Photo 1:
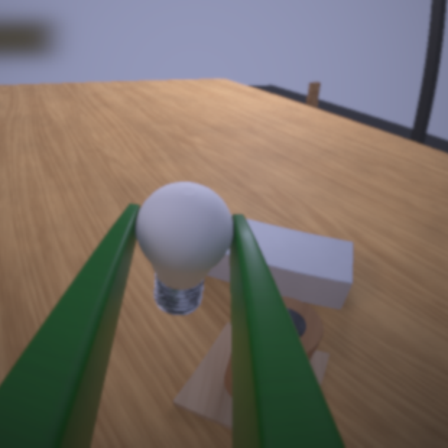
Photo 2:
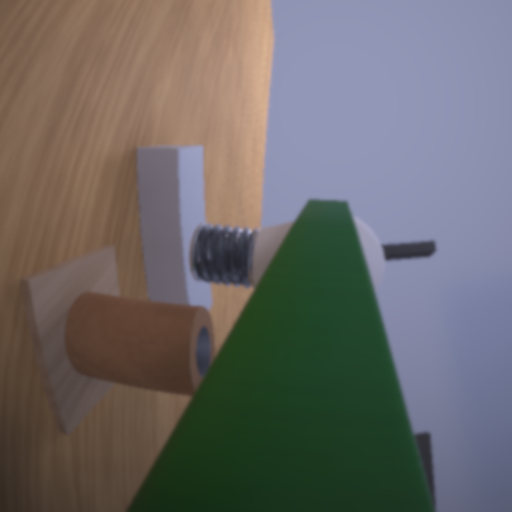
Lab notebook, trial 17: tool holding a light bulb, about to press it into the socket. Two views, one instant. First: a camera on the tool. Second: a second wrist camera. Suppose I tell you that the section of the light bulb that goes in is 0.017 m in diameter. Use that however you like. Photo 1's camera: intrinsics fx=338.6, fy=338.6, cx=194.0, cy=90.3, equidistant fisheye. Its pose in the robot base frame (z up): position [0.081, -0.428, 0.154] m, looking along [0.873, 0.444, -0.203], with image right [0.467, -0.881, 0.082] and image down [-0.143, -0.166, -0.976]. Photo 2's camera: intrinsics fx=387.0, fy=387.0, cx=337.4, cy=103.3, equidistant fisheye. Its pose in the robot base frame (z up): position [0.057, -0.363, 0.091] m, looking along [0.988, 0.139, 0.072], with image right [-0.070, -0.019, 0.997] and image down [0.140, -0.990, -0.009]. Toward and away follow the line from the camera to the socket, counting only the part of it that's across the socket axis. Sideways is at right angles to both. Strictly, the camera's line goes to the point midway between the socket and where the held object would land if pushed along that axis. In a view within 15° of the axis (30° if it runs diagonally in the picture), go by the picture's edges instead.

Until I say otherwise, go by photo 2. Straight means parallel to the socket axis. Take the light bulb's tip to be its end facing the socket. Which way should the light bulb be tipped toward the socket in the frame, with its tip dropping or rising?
dropping
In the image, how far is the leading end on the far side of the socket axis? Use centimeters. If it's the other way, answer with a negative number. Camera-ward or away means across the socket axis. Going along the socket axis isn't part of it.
-2.4
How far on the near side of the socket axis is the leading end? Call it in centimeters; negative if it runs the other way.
2.4
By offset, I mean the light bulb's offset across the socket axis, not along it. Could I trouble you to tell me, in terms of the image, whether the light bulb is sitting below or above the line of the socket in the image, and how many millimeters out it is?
Above, 30 mm
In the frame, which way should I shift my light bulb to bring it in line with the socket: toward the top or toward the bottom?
bottom
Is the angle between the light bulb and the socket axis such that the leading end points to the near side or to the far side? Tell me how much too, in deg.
4° to the far side
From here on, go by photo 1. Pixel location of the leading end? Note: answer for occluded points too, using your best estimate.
(177, 298)
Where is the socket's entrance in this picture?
(282, 323)
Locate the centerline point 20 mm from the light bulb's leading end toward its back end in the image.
(181, 263)
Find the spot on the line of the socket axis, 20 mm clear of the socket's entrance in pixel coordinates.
(296, 286)
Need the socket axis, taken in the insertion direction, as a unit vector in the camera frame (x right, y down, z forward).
[-0.08, 0.98, 0.20]
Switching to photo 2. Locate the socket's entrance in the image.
(203, 351)
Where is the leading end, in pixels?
(199, 251)
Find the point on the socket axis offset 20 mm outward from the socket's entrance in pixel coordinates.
(265, 355)
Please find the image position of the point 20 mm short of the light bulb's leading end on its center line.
(271, 260)
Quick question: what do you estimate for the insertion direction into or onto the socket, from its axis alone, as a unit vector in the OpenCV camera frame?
[-1.00, 0.01, -0.07]
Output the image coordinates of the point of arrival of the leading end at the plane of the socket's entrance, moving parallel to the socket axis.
(182, 250)
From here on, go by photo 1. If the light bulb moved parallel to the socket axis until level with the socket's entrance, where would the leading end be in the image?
(176, 307)
